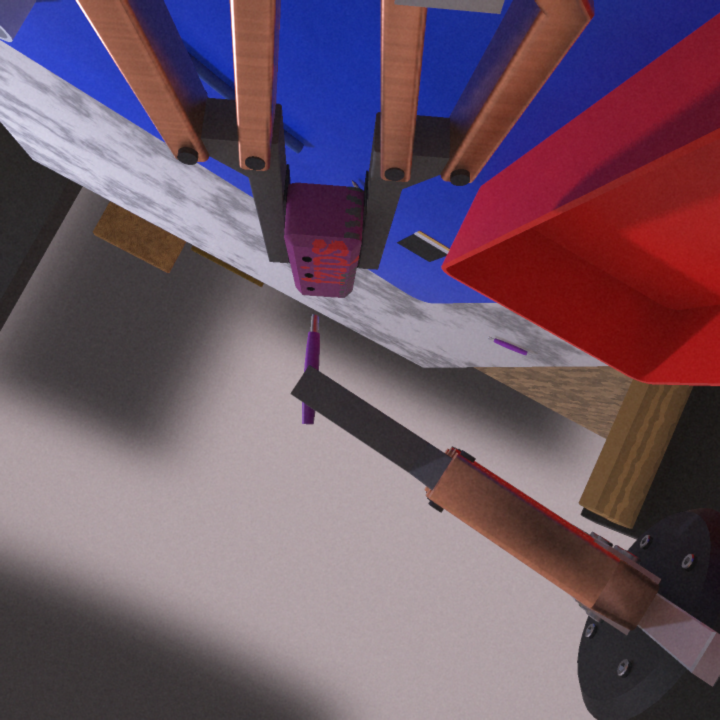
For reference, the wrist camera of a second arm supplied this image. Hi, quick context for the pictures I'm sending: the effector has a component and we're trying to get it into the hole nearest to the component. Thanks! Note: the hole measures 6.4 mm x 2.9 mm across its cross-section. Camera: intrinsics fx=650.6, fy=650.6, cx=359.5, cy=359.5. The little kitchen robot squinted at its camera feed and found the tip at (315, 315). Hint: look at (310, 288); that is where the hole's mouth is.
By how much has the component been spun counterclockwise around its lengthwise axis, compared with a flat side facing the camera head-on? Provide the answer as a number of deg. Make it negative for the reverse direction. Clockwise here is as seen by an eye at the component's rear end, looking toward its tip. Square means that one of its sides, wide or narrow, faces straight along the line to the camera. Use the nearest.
+14
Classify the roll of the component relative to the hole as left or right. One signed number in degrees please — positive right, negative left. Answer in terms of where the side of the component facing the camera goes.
-12
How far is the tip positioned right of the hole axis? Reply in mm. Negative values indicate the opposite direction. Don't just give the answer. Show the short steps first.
Tip at (315, 315), hole at (310, 288)
Gap along the axis ≈ 9.1 mm
Pushed straight in, it lands at (317, 289)
Its miss has a component of 6.6 px right
Scale that way ≈ 3.0 px/mm
Offset = 6.6 / 3.0 = 2.2 mm
=> +2.2
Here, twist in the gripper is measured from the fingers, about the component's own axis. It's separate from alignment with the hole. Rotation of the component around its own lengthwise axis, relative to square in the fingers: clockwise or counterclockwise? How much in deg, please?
Counterclockwise, 4 degrees
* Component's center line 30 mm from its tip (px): (309, 406)
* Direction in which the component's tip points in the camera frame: [0.06, -0.99, 0.10]
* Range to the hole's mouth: 21.9 cm
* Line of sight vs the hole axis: 78 degrees
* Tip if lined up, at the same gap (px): (308, 315)
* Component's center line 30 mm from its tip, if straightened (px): (309, 406)
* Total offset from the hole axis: 2.3 mm
